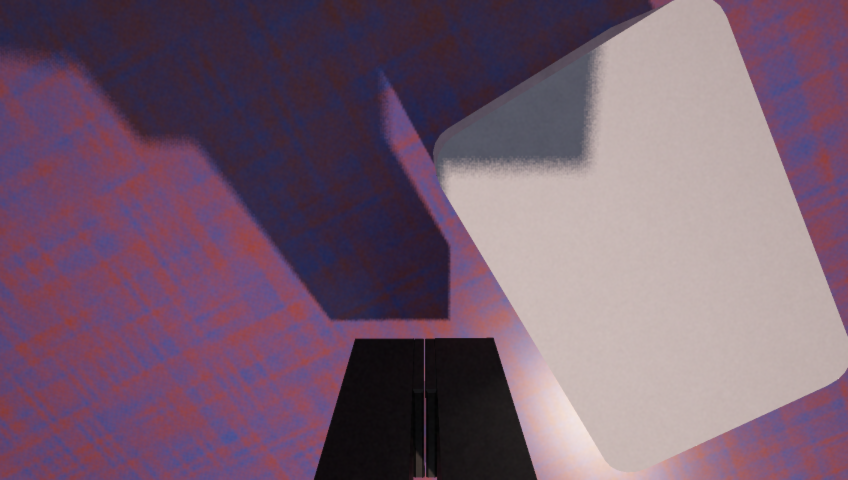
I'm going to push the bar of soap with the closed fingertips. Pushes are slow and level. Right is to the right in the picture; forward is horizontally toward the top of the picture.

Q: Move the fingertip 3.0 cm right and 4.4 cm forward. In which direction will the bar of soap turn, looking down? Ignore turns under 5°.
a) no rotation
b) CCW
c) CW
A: c
